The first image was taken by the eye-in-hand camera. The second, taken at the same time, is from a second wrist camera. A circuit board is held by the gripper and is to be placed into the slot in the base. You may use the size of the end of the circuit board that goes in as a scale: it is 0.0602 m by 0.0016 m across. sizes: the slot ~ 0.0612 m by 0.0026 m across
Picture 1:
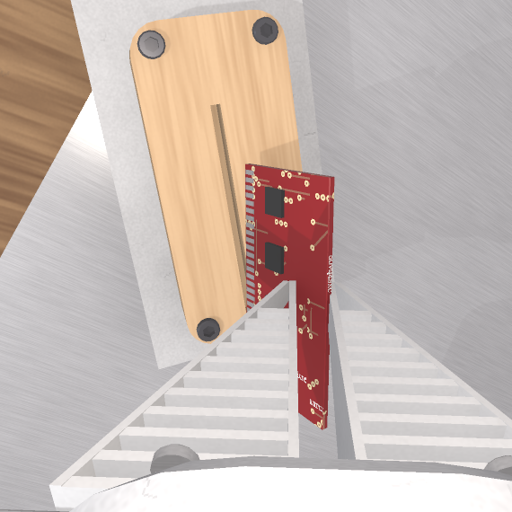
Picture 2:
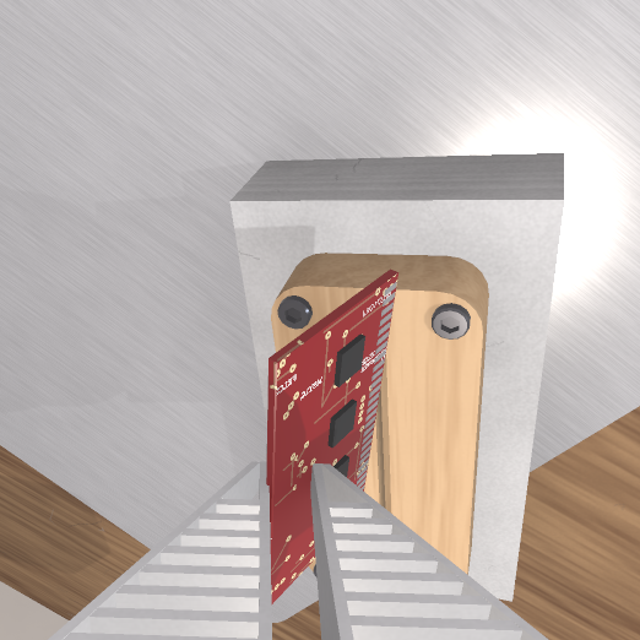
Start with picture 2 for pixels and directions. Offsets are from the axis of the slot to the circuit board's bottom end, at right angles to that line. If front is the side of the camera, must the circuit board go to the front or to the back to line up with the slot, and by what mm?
To the back, 14.4 mm.
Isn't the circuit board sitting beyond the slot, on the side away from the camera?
No
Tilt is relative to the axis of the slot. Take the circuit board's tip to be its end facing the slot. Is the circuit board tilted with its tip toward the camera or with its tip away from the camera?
It's tilted 4° with its tip toward the camera.
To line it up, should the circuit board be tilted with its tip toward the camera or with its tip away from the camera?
Tilt it 4° with its tip away from the camera.
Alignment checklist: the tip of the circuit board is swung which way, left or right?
right
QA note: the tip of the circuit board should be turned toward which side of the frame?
Left
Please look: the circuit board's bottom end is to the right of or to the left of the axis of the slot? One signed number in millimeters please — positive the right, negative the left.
-3.7
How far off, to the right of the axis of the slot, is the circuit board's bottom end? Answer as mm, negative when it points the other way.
-3.7
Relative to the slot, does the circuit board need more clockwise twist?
No.
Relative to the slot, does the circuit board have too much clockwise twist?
Yes.
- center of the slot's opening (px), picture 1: (234, 216)
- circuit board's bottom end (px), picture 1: (248, 273)
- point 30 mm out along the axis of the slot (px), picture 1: (263, 248)
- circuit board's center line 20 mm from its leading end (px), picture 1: (295, 295)
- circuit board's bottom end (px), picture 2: (374, 406)
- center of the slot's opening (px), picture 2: (382, 441)
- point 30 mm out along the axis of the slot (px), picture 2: (350, 551)
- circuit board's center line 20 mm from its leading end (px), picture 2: (310, 465)
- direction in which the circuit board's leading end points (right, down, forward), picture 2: [0.66, -0.48, 0.57]
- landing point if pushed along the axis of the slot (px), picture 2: (381, 385)
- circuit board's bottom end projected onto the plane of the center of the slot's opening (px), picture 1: (242, 265)
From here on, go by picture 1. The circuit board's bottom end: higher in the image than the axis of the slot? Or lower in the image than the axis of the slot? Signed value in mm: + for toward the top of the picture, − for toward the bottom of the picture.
-14.7
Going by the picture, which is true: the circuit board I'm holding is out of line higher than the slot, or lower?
lower
